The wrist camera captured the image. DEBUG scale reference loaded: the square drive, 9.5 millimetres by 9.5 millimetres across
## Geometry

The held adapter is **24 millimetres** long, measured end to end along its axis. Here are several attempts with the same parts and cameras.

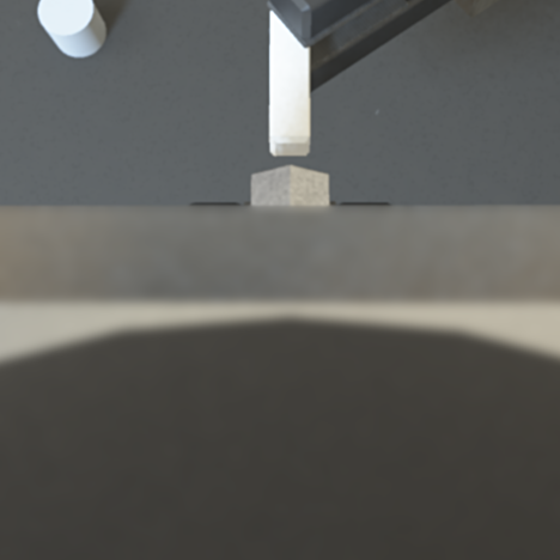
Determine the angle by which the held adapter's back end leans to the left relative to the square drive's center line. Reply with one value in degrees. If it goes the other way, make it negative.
0
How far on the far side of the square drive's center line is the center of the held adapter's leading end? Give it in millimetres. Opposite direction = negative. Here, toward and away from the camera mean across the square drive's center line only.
0
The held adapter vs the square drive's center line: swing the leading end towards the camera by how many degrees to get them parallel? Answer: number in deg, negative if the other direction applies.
0
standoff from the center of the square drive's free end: 8 mm

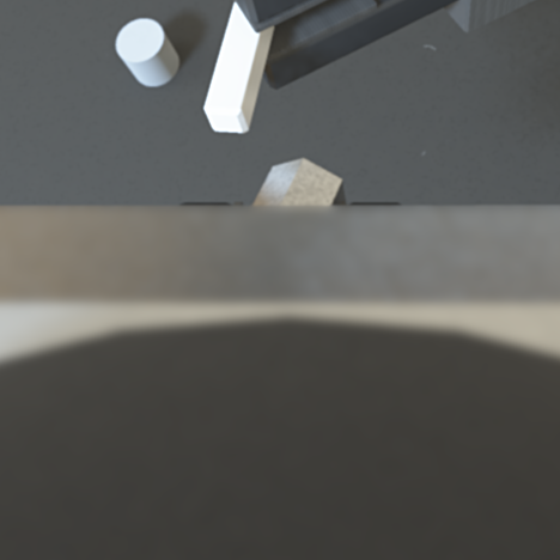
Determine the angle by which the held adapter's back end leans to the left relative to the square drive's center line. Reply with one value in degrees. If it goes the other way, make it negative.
+12
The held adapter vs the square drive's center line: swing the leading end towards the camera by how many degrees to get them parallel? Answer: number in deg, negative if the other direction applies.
+6
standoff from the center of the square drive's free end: 13 mm

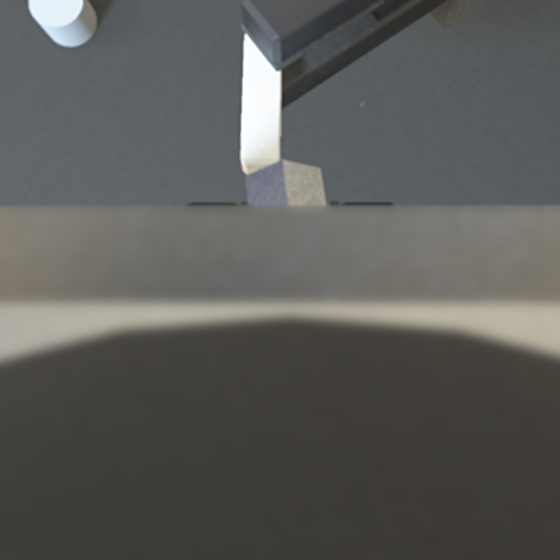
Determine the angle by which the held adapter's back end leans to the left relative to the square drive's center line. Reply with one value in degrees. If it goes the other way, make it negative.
-7
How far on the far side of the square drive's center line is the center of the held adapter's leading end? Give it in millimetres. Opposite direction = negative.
-8
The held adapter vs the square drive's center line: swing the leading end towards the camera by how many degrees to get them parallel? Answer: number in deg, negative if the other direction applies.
+14
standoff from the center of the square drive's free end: 6 mm

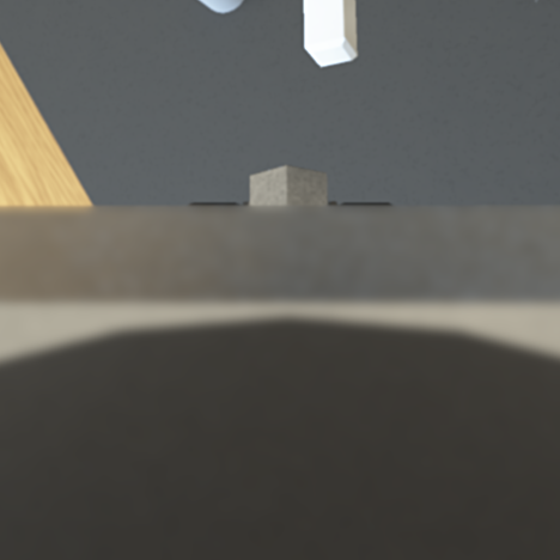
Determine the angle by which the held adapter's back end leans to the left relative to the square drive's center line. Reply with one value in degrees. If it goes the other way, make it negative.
0
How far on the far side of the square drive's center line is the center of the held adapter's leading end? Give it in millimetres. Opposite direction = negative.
+13
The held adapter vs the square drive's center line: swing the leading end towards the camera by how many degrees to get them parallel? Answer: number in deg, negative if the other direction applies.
+4
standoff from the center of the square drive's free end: 25 mm

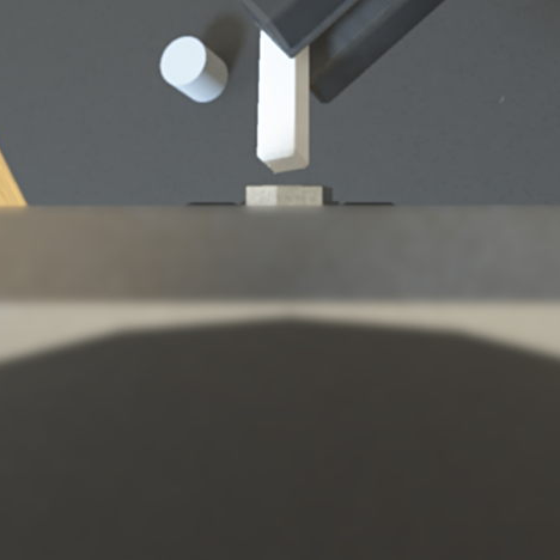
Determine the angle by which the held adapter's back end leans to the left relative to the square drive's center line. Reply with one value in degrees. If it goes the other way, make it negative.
0
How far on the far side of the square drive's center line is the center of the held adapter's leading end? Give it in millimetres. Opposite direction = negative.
-1
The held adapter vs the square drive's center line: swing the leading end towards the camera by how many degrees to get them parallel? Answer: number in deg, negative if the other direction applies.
-22
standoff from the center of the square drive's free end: 6 mm

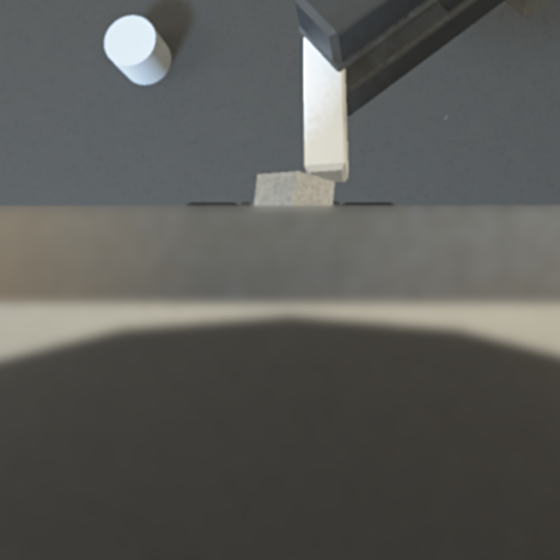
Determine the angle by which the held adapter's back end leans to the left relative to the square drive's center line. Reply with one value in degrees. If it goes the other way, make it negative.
+6
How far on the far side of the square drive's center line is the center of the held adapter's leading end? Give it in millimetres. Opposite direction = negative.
-1
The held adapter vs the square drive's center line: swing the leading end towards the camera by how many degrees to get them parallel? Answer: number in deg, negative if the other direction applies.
-7
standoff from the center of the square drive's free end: 2 mm

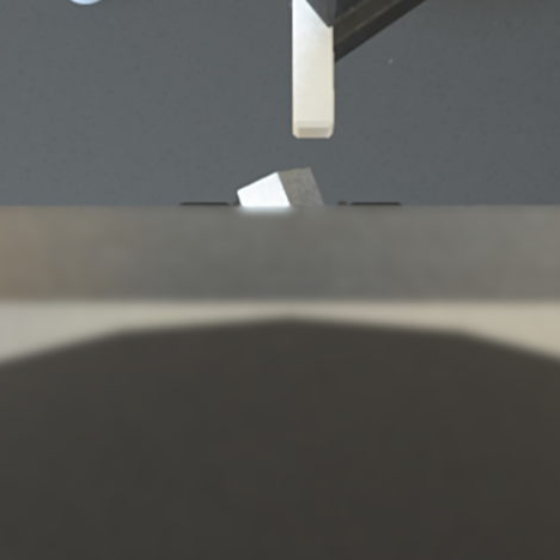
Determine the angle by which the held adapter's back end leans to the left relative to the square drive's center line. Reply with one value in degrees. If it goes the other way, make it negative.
-20
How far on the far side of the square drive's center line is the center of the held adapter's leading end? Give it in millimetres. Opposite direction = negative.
-1
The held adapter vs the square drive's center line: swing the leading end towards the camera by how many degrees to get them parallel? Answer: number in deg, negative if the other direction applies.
-1
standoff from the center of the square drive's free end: 13 mm
